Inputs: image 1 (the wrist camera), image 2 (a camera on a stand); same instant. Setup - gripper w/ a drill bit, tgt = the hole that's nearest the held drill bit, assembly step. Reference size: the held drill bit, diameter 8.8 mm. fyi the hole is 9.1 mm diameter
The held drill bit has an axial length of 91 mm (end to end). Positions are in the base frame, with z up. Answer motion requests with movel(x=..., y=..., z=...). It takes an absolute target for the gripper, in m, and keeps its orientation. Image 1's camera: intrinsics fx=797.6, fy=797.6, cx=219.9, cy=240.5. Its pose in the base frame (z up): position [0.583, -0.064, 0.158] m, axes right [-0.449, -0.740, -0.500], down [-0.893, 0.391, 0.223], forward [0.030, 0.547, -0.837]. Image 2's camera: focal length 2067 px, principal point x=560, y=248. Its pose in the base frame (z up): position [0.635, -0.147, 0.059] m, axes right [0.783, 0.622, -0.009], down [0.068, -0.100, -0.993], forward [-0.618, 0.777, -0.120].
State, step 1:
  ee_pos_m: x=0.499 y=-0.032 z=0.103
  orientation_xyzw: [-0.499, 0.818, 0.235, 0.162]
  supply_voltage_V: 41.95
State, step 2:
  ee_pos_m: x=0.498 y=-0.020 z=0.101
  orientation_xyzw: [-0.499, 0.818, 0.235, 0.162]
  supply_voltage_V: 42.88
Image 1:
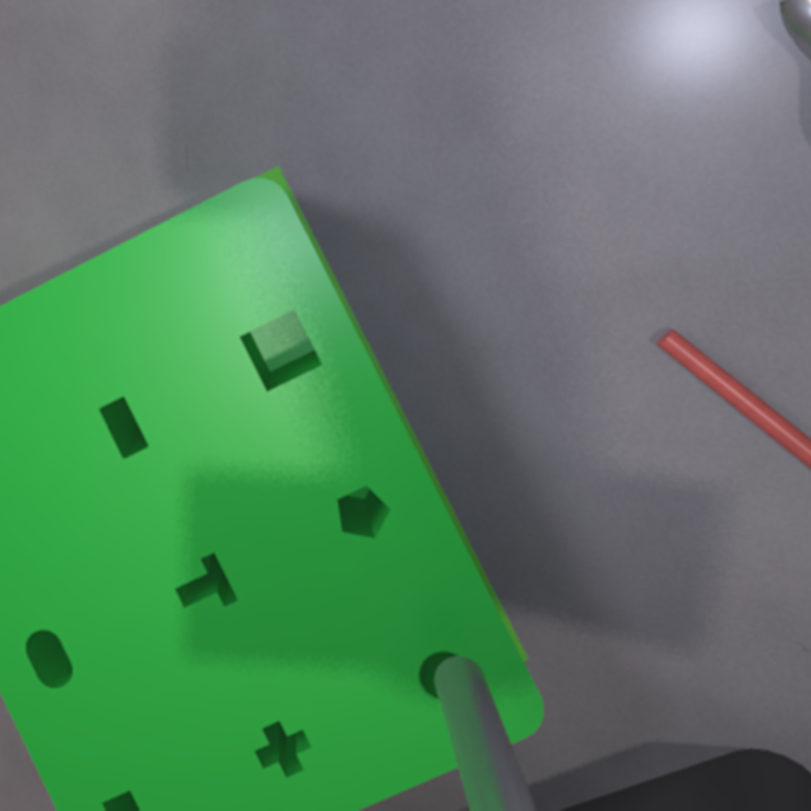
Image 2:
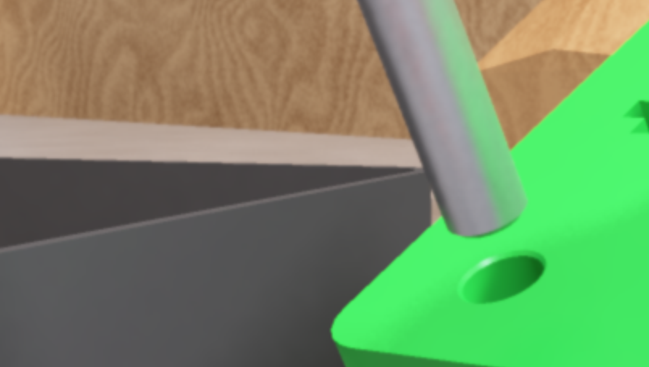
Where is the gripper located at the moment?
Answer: x=0.498 y=-0.020 z=0.101
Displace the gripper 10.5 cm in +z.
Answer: movel(x=0.498, y=-0.020, z=0.206)
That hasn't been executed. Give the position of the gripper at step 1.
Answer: x=0.499 y=-0.032 z=0.103
